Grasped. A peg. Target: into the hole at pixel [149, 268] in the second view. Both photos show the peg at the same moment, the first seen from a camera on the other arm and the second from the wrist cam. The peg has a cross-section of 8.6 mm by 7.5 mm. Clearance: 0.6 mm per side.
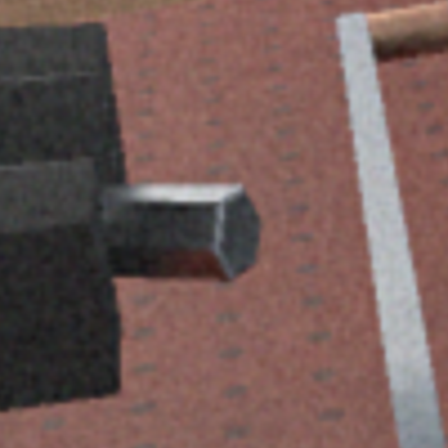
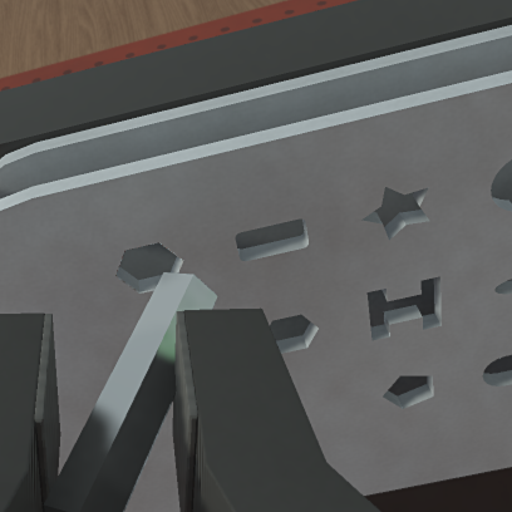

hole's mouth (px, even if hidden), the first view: [374, 241]
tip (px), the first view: [241, 233]
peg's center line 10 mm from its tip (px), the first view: [146, 232]
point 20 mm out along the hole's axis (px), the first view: [160, 278]
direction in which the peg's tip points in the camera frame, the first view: [0.89, -0.01, -0.45]
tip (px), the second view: [188, 291]
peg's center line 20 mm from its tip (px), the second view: [125, 423]
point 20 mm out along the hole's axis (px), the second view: [163, 377]
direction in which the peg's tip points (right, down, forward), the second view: [0.41, -0.61, 0.68]
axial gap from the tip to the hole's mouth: 11.5 mm
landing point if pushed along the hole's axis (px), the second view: [178, 234]
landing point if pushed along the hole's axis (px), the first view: [368, 211]
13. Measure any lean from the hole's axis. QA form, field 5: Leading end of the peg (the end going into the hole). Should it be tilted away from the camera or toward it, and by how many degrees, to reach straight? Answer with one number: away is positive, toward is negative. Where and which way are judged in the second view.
5°
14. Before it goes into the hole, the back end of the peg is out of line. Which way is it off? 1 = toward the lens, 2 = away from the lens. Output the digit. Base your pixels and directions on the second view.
2
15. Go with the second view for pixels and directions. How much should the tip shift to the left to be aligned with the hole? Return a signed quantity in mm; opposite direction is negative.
4.9
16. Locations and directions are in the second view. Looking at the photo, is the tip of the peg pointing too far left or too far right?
It's pointing too far right.
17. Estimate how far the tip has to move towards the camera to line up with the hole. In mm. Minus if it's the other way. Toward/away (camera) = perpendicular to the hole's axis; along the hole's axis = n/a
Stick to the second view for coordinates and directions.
-5.7
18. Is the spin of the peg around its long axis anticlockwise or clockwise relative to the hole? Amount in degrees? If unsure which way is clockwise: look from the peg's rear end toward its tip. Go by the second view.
anticlockwise, 7°
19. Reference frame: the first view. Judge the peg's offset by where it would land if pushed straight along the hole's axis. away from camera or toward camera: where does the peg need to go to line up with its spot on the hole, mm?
away from camera, 7.0 mm
